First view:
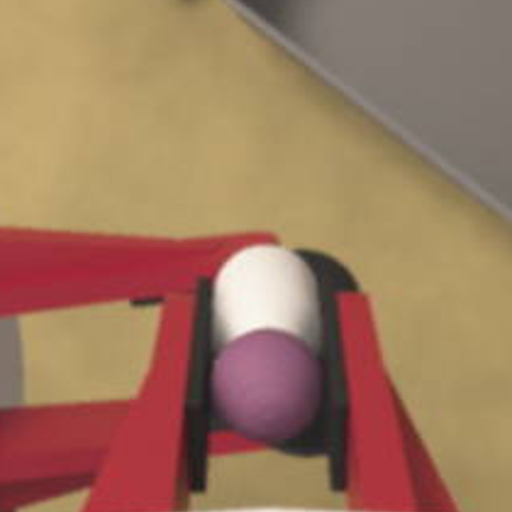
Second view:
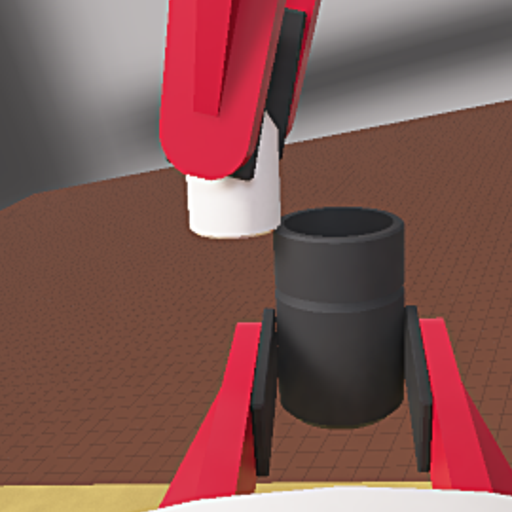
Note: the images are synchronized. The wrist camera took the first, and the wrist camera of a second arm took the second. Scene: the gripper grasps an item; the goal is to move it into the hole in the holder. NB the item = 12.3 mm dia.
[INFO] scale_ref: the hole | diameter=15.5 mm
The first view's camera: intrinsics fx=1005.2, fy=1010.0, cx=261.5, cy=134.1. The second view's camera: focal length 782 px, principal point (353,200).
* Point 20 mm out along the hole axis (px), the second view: (335,78)
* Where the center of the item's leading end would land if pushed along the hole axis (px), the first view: (266,291)
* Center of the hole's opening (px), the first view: (309,392)
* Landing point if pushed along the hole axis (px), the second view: (236,228)
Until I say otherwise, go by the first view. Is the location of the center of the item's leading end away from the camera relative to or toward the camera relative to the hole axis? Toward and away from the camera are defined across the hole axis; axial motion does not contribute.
Toward
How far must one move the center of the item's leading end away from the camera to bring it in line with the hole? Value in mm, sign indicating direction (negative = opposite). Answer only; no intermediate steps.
13.5
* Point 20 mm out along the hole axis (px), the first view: (317,483)
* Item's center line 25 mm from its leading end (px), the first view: (267,390)
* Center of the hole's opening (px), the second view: (338,221)
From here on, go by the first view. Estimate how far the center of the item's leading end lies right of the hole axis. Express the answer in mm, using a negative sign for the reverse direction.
-4.6
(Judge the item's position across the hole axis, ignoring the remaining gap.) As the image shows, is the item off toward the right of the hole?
No
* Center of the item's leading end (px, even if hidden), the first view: (266,292)
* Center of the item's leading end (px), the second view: (236,227)
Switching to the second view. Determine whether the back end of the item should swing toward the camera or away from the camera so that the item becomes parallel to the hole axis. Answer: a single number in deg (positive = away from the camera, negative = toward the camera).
0
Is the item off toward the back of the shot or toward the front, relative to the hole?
Toward the front
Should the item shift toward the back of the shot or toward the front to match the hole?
Toward the back
